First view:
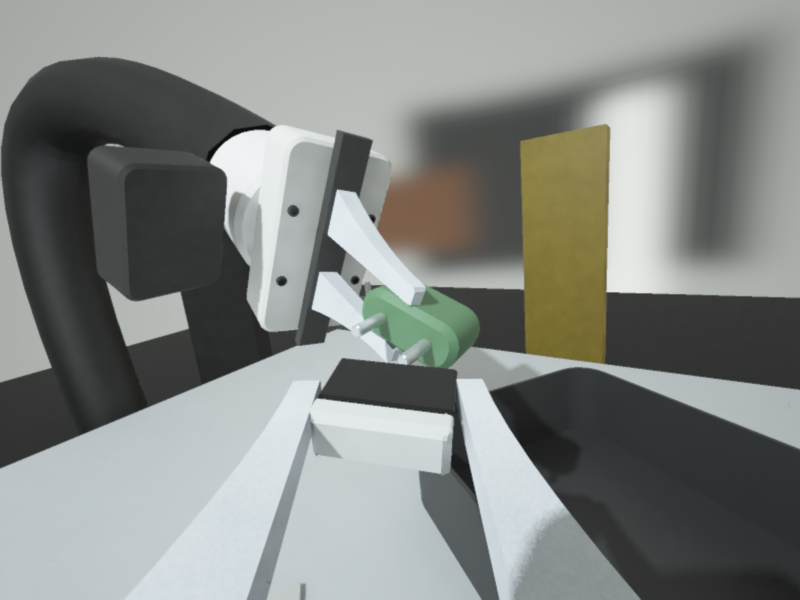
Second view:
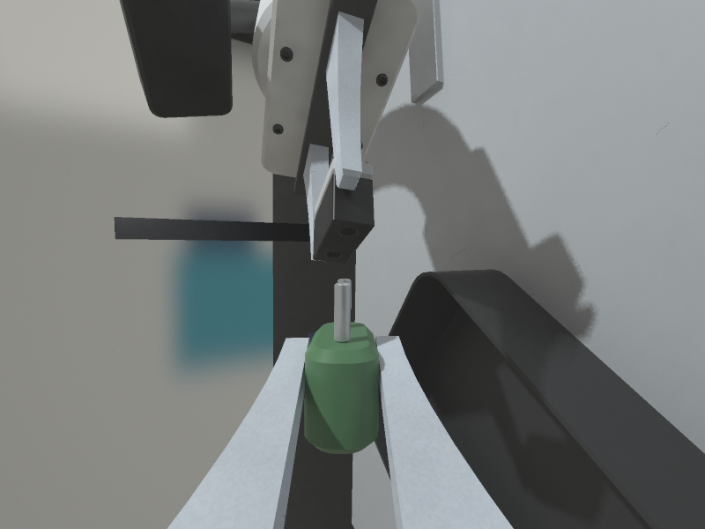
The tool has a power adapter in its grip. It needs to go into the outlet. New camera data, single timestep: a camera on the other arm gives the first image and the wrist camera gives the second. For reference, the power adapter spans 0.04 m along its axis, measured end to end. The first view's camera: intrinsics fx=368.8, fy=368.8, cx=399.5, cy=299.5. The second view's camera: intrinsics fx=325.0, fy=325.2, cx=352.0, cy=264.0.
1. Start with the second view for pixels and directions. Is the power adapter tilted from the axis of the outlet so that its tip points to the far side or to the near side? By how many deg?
22° to the near side
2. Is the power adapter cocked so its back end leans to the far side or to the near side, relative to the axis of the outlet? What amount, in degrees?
22° to the far side
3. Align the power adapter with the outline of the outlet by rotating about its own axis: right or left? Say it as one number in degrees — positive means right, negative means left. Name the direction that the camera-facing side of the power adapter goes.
17
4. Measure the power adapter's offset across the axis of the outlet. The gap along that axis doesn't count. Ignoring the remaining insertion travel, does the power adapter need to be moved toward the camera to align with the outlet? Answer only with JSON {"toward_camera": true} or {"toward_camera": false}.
{"toward_camera": false}
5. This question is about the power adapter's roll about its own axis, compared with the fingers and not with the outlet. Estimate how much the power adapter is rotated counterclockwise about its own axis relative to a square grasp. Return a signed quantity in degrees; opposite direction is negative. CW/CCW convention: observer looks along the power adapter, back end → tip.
0
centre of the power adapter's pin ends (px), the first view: (378,346)
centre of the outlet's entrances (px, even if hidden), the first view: (397,382)
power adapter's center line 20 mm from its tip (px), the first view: (409,326)
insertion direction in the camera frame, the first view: [-0.19, 0.39, -0.90]
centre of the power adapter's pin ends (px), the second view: (343,280)
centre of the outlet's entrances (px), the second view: (340,245)
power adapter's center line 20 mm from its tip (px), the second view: (343,349)
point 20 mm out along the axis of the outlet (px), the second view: (340,303)
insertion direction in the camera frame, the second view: [-0.01, -0.93, 0.36]
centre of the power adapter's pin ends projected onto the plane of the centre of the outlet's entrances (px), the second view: (343,232)
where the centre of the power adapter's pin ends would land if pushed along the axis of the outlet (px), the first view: (364,374)
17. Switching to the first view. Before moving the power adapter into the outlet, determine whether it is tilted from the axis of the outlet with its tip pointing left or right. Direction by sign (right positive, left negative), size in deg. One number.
-21
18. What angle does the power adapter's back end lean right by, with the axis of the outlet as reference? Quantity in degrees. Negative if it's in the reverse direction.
21
